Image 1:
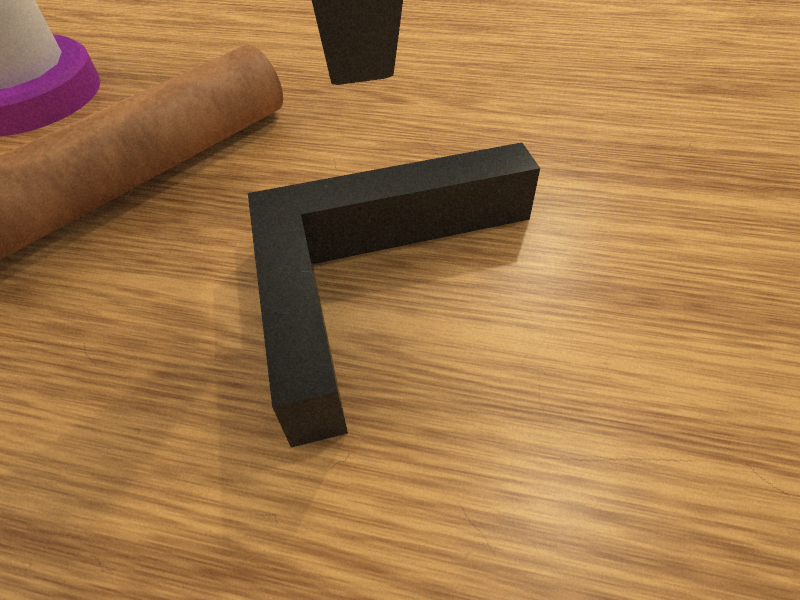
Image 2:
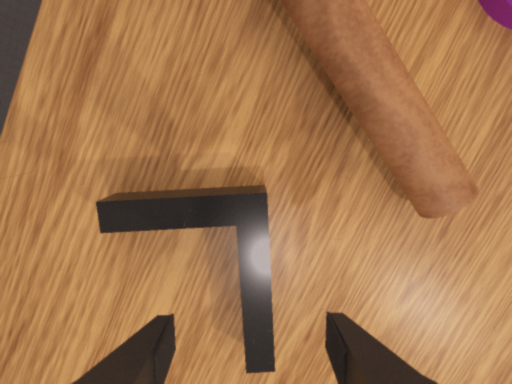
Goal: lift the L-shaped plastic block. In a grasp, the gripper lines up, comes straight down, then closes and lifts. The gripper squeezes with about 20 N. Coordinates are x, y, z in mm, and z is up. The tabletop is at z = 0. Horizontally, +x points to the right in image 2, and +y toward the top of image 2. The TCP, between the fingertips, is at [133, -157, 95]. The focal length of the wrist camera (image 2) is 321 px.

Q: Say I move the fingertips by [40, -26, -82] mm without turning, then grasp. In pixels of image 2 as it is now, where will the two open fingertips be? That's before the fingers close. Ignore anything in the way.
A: [263, 292] and [354, 291]

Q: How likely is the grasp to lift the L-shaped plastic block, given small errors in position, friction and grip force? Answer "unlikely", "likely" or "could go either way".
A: unlikely
